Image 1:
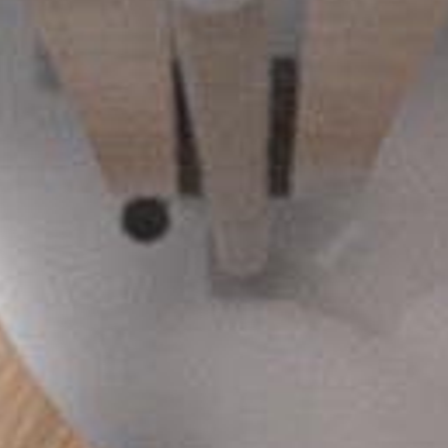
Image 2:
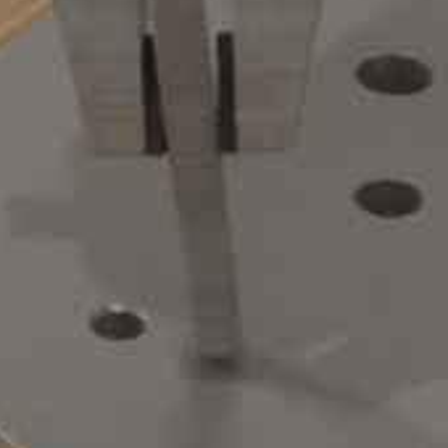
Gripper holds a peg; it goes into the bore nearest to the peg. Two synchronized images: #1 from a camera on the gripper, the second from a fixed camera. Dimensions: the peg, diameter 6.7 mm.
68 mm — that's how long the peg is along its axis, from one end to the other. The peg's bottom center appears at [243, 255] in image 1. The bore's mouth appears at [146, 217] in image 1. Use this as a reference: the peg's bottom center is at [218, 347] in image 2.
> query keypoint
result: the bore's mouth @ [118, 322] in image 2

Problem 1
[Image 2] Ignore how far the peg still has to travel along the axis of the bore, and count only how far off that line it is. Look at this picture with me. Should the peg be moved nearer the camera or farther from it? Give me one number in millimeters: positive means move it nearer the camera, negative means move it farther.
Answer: -5.8 mm

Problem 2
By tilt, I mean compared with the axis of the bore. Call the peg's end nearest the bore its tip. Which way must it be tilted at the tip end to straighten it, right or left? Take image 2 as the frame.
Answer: left

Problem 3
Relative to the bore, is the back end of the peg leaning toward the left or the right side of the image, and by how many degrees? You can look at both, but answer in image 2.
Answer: Toward the left side, 8 degrees

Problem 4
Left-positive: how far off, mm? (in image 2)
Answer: -13.3 mm

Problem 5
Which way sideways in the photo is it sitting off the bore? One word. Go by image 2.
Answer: right

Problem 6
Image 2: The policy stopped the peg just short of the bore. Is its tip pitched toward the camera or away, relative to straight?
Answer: Its tip is pitched toward the camera.

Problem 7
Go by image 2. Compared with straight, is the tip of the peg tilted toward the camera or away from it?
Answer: The tip is tilted 2° toward the camera.
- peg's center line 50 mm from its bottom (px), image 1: [226, 86]
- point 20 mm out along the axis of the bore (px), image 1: [146, 167]
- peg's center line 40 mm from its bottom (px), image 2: [185, 77]
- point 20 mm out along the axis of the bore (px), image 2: [120, 195]
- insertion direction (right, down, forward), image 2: [-0.02, 0.78, 0.63]
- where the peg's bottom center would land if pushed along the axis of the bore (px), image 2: [218, 350]
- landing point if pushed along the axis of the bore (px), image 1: [243, 256]

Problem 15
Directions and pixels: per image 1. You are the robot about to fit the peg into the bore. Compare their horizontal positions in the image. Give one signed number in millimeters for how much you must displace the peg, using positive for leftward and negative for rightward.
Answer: +14.2 mm

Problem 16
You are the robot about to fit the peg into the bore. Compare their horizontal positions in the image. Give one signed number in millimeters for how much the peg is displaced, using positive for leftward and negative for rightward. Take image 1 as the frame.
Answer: -14.2 mm

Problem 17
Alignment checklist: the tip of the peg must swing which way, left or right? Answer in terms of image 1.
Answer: left
